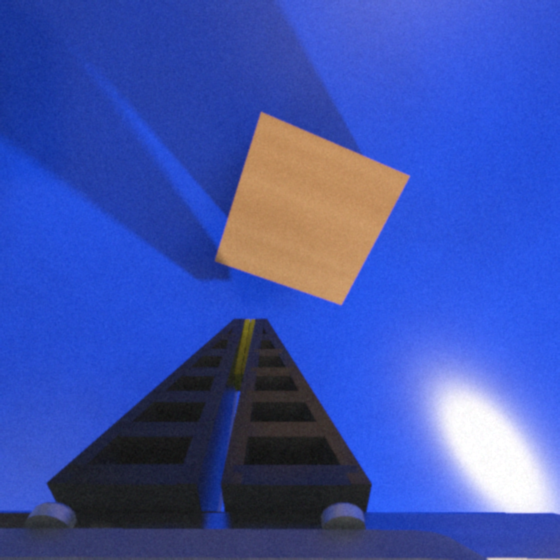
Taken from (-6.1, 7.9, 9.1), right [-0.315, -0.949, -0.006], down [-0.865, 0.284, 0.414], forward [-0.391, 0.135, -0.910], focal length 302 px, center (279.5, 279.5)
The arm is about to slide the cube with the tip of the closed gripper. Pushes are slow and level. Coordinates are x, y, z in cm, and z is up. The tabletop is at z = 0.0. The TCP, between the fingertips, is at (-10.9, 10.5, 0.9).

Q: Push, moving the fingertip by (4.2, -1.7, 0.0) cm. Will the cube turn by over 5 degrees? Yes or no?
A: Yes

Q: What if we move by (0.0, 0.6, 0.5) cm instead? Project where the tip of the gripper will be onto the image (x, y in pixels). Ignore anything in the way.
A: (231, 338)

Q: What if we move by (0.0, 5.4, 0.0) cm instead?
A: (102, 367)

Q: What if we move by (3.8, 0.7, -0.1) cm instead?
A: (177, 219)

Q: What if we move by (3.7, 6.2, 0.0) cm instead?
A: (12, 281)
